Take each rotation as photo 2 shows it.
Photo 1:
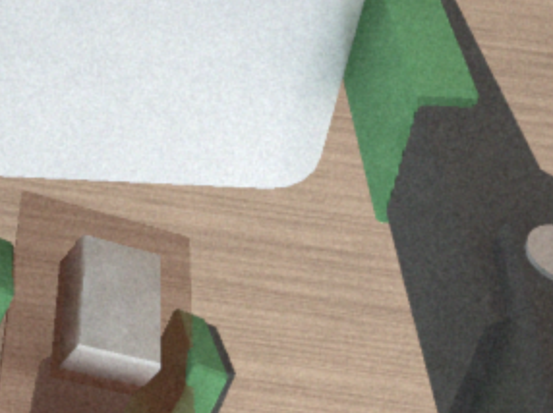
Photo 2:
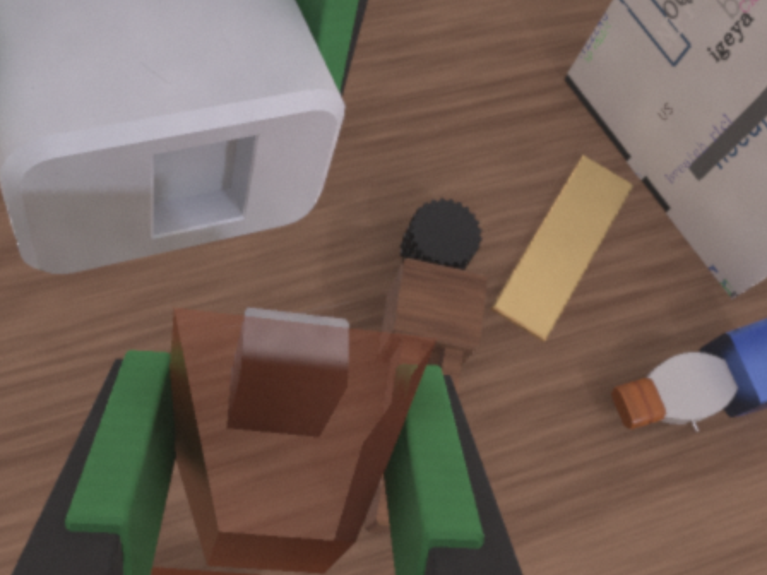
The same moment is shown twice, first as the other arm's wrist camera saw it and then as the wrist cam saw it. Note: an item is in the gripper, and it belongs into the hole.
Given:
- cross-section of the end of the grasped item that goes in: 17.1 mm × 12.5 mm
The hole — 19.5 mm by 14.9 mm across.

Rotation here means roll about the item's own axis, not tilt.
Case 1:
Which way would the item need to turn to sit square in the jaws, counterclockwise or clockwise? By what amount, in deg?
Counterclockwise, 8 degrees

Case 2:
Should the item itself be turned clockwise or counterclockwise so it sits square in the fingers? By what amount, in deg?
Counterclockwise, 8 degrees
